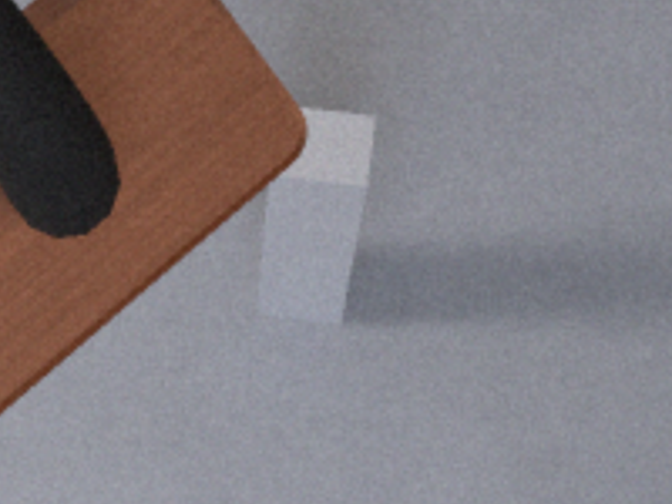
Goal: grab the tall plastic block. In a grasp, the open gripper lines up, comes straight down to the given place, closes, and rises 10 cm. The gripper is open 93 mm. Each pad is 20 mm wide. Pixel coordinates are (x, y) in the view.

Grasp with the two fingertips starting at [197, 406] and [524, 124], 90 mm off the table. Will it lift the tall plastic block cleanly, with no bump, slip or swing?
No
